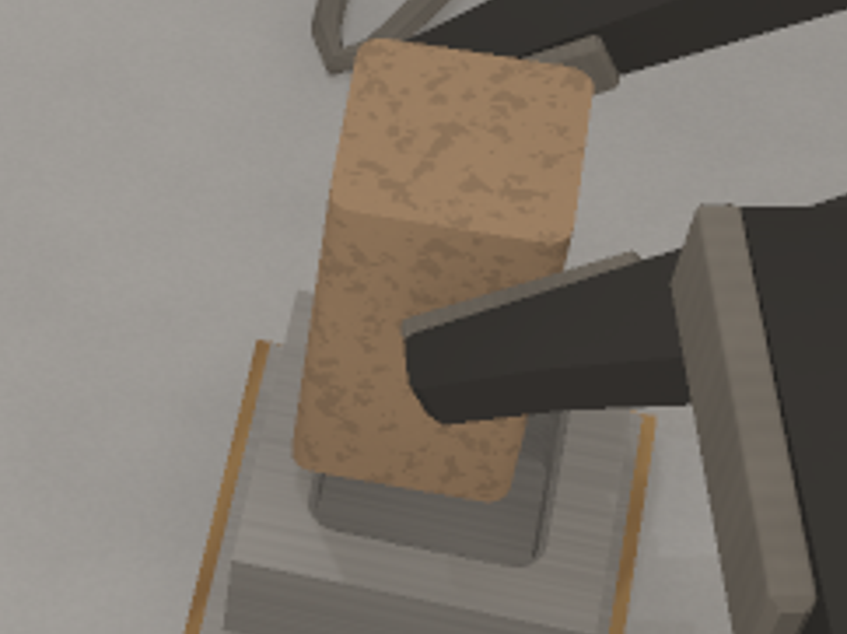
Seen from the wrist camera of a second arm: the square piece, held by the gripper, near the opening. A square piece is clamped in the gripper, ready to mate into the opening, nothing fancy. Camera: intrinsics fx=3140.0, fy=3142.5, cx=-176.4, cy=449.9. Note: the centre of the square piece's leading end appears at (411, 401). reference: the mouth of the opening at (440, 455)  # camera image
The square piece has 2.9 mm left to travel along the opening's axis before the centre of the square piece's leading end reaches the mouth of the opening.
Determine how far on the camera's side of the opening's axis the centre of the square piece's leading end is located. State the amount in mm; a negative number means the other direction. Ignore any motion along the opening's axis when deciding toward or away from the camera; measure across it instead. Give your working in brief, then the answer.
Tip at (411, 401), opening at (440, 455)
Gap along the axis ≈ 2.9 mm
Pushed straight in, it lands at (408, 420)
Its miss has a component of 28.0 px away from the camera
Scale that way ≈ 8.57 px/mm
Offset = 28.0 / 8.57 = 3.3 mm
Answer: -3.3
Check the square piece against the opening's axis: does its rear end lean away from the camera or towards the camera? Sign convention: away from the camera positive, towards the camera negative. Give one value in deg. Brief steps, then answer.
If it were straight, the square piece would be seen about 38° from end-on
It's seen about 38° from end-on
Its rear end leans 38 - 38 = 0°
Answer: 0
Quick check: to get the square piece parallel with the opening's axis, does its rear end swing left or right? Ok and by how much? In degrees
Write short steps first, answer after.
Tip at (411, 401)
30 mm back along its center line: (453, 185)
If it were straight, that would be at (453, 185)
The difference has a component of 0.0 px right
At about 12.02 px/mm, that's 0.0 / 12.02 = 0.0 mm
Its rear end leans asin(0.0 / 30) = 0° that way
Answer: 0 degrees
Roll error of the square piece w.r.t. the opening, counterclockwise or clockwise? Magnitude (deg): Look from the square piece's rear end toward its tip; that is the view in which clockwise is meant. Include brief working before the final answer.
Across its tip, its midline runs from (304, 382) to (520, 419)
Matched to the opening, that would run from (305, 380) to (519, 422)
So it's rolled about 2° counterclockwise
Answer: 2 degrees counterclockwise
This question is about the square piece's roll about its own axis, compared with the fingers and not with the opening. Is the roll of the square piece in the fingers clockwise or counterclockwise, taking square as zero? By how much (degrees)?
13 degrees clockwise
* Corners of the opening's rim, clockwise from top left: (349, 349), (566, 391), (535, 566), (310, 520)
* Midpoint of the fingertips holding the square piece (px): (398, 236)
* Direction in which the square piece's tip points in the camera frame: [0.03, 0.60, 0.80]
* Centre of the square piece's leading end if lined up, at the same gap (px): (444, 436)
